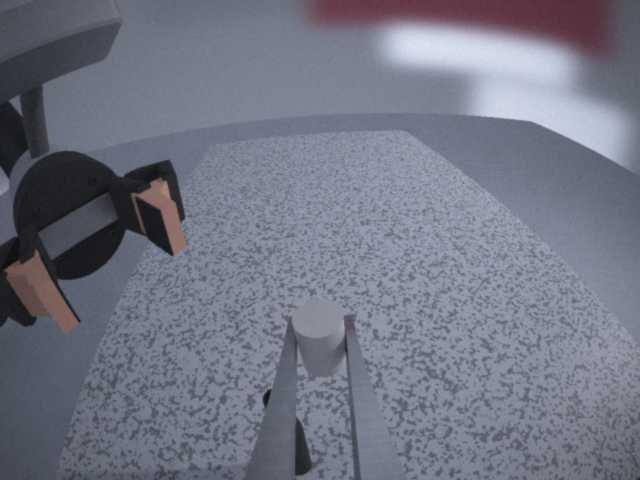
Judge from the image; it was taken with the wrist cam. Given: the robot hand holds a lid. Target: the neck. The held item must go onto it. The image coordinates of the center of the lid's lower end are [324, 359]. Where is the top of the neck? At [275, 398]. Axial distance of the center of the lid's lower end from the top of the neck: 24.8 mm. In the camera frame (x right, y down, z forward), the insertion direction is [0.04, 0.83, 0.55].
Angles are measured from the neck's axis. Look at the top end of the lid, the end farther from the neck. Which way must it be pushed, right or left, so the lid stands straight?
Right

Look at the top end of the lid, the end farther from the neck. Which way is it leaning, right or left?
Left

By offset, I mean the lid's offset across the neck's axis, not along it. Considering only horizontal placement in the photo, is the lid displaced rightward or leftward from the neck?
It's displaced rightward.
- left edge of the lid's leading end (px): [303, 363]
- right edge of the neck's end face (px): [288, 396]
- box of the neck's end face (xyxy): [262, 387, 288, 410]
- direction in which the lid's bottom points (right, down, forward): [0.11, 0.82, 0.56]
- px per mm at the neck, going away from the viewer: 1.8
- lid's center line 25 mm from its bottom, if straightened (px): [322, 318]
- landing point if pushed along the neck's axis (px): [326, 388]
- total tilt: 3.8 degrees
